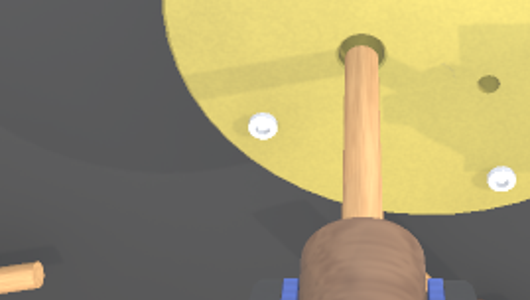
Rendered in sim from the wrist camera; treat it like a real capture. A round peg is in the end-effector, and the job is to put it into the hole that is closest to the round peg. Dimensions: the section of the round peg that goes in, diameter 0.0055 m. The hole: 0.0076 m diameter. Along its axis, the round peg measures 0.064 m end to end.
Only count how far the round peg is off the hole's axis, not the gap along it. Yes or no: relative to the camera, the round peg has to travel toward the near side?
Yes
